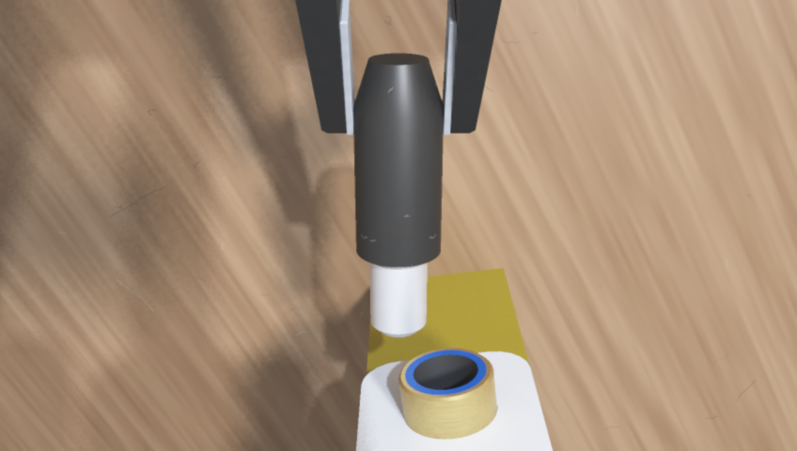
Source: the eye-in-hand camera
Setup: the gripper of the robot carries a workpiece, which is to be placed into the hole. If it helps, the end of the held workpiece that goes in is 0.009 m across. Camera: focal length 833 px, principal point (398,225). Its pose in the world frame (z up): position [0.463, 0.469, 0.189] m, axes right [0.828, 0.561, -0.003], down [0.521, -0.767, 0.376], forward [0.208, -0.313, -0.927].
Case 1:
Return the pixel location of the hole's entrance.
(445,371)
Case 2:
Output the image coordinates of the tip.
(398,327)
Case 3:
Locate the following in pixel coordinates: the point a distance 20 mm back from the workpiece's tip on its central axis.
(398,213)
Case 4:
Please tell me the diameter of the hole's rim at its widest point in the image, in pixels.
65
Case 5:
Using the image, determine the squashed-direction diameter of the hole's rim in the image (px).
35
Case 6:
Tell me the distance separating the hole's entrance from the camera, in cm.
12.7 cm
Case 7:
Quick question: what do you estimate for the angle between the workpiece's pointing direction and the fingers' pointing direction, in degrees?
28
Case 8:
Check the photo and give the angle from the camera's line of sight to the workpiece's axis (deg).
60
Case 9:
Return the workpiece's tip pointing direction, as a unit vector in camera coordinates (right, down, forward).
[0.00, 0.92, 0.38]
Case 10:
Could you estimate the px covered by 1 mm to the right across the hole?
6.7
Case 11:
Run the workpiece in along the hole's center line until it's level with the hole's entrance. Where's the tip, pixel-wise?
(399,336)
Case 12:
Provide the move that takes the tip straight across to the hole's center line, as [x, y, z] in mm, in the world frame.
[5.2, 4.6, 12.1]
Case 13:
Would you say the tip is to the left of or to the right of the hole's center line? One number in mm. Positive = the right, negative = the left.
-6
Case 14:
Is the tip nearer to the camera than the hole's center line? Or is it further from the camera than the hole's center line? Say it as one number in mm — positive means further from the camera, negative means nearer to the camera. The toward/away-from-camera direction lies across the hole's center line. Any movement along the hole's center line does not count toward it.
12
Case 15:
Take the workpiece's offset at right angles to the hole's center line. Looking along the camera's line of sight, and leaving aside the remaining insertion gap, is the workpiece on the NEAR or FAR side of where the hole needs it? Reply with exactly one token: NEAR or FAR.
FAR
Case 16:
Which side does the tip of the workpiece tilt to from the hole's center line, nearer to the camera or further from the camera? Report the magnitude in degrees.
1° further
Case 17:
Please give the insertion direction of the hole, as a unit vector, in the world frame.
[0.66, -0.75, 0.00]
